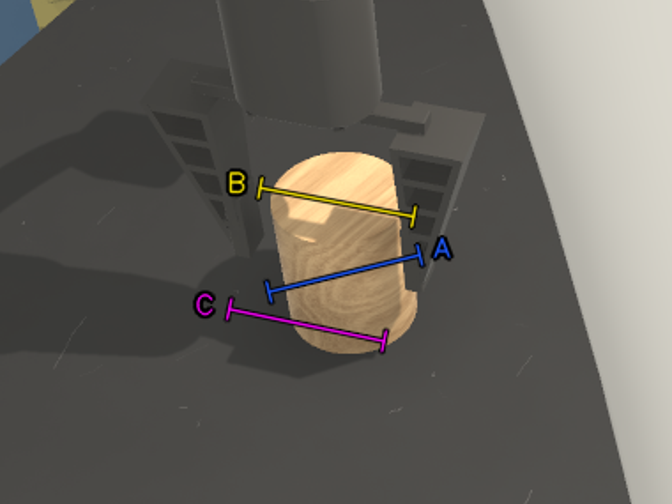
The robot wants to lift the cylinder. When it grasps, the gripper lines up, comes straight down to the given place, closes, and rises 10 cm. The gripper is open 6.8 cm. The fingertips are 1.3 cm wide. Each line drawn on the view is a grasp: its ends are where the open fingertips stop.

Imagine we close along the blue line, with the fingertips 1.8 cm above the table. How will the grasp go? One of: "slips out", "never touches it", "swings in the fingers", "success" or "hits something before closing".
success
